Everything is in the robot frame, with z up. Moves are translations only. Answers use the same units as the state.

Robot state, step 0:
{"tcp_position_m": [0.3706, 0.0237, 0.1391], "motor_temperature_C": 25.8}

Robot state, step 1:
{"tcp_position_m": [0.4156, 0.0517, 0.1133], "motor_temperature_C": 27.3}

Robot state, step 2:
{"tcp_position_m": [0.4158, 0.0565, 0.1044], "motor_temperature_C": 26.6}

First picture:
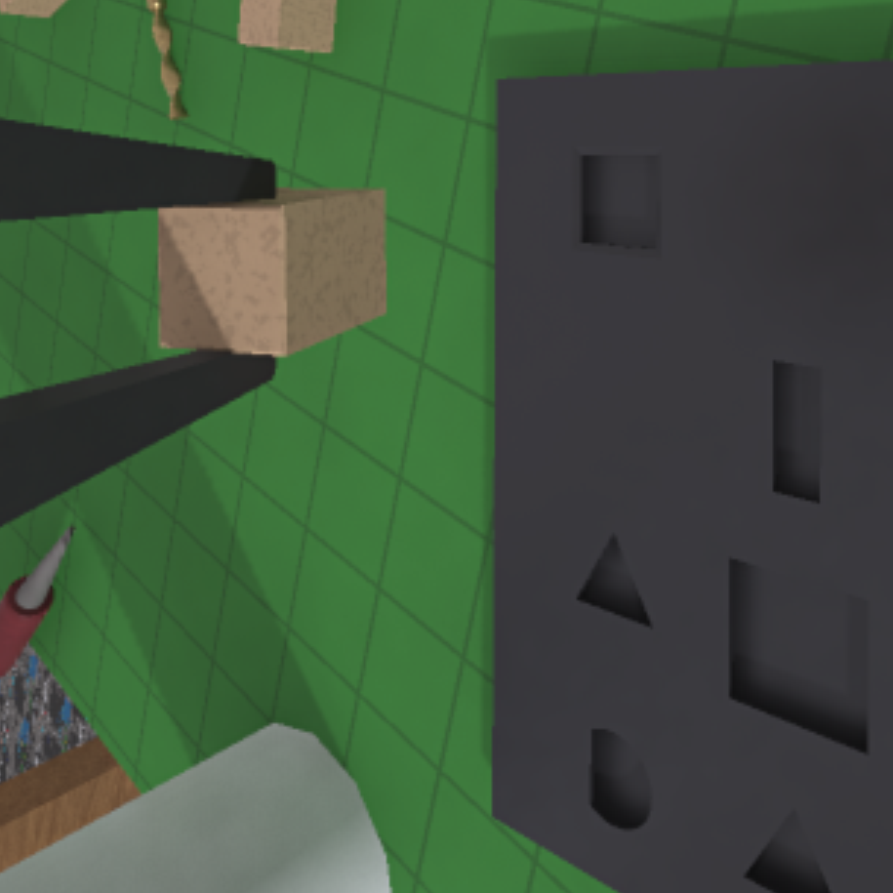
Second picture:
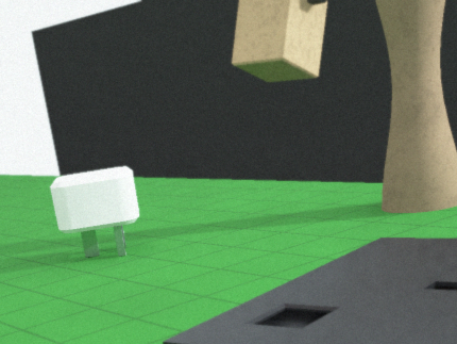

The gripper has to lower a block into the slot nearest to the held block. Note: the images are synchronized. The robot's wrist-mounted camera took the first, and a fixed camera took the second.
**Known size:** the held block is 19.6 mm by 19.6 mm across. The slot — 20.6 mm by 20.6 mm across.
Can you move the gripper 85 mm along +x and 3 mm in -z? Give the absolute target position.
[0.5008, 0.0565, 0.1014]

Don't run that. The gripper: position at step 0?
[0.3706, 0.0237, 0.1391]
